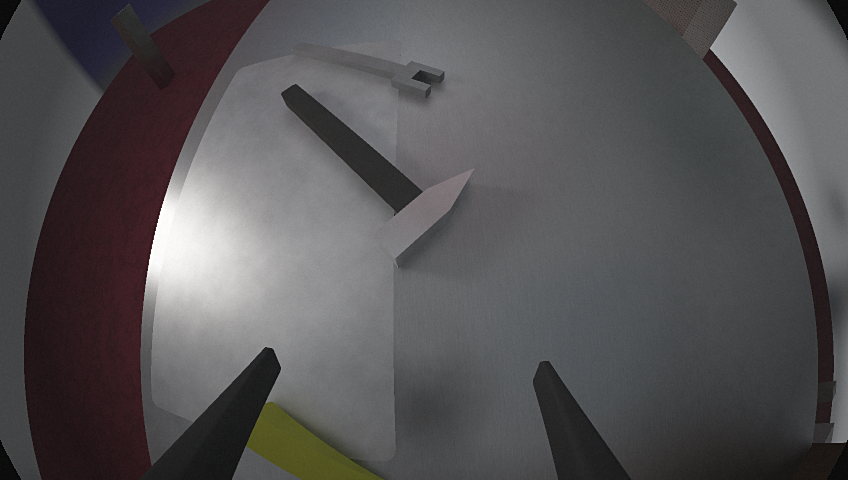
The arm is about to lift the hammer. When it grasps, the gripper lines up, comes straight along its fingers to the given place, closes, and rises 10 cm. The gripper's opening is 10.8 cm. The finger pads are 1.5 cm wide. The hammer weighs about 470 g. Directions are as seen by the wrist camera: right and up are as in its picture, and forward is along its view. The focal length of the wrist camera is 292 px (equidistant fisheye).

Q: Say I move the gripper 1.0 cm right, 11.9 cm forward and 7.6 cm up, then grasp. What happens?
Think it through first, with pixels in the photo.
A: Open fingertips: [357, 207] and [494, 210]
Their height above the table: 2.5 cm
Way in: clear.
The fingers overlap it by 0.9 cm from their tips.
They meet a corner or a slope.
That's too steep for friction to hold.
Answer: It slips out of the fingers as they lift.

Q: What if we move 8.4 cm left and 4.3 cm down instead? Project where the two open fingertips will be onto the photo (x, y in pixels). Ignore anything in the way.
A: [173, 400] and [339, 452]

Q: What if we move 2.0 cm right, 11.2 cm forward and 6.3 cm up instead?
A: [367, 223] and [509, 226]
